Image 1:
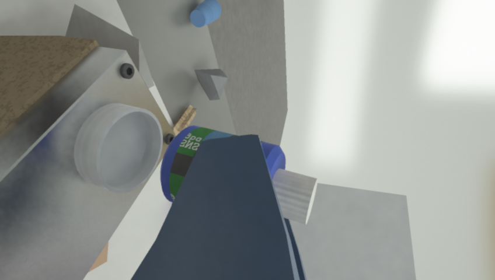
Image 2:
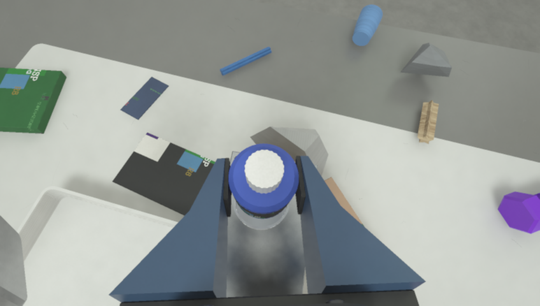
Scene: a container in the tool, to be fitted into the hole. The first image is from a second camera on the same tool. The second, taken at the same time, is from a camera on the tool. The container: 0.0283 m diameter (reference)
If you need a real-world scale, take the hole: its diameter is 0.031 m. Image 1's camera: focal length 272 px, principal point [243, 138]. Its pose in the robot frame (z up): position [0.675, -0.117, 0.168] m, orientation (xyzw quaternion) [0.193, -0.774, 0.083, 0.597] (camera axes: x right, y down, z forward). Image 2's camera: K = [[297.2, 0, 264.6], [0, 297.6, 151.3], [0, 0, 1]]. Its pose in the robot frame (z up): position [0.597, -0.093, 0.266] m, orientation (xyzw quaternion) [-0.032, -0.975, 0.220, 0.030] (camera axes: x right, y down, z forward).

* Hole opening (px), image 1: [134, 150]
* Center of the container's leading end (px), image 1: [182, 162]
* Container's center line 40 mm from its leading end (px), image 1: [290, 194]
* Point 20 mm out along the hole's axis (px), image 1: [177, 163]
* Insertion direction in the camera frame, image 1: [-0.91, -0.22, 0.35]
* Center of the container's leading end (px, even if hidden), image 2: [262, 190]
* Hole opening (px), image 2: [261, 199]
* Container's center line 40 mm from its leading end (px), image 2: [264, 172]
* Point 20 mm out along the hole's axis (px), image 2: [261, 193]
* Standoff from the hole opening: 21.7 mm
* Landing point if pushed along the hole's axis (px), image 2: [262, 197]
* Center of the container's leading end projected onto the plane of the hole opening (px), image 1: [136, 149]
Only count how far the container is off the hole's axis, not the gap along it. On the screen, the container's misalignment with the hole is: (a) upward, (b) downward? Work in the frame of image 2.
(a) upward
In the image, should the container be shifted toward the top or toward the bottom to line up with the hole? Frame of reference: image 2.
Toward the bottom
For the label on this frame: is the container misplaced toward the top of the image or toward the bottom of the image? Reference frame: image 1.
Top
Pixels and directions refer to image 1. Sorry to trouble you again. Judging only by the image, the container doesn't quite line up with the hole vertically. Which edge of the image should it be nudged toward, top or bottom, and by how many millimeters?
Bottom, 0.9 mm
